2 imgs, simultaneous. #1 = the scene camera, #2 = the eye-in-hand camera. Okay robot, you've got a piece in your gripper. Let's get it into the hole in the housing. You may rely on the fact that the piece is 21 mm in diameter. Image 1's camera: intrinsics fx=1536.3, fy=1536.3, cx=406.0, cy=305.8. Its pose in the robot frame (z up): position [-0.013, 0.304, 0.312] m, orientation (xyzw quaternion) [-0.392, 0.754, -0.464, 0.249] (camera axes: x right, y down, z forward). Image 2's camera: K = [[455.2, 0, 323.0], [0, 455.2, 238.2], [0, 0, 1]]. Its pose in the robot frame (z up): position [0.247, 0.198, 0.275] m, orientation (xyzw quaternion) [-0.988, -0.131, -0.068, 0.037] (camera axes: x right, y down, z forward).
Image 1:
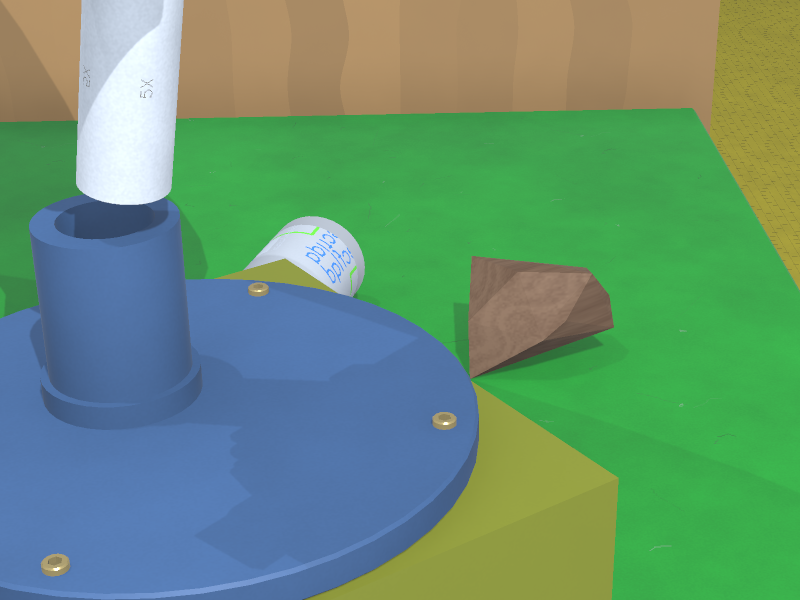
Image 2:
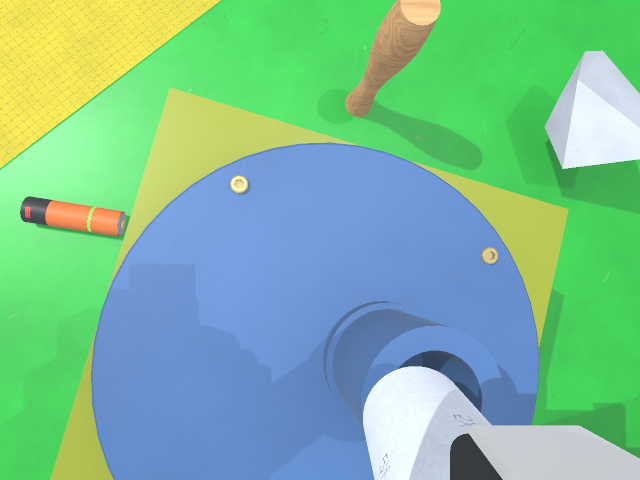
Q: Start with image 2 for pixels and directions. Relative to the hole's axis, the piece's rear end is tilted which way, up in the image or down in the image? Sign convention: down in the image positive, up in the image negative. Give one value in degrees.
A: 3

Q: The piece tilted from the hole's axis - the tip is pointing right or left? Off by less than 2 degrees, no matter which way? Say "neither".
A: Right

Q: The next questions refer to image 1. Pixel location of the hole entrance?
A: (104, 219)

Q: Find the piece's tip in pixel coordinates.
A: (123, 185)

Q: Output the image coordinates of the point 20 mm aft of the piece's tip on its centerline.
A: (127, 101)

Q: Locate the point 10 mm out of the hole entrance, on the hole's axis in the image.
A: (100, 178)

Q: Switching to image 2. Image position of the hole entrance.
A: (434, 401)

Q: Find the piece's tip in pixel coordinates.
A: (414, 417)

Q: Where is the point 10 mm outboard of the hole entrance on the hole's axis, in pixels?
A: (453, 416)

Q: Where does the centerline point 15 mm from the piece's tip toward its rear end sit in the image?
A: (432, 452)

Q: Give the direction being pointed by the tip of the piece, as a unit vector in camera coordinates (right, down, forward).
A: [0.00, 0.00, 1.00]

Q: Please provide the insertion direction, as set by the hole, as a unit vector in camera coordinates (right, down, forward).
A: [-0.14, 0.06, 0.99]

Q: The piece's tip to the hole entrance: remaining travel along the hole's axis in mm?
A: 10.5 mm

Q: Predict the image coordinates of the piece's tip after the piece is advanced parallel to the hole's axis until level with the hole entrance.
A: (398, 402)

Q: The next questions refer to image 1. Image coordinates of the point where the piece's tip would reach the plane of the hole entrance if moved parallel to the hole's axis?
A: (128, 228)

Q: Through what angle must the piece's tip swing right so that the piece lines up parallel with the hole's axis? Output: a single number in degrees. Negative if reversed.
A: 8
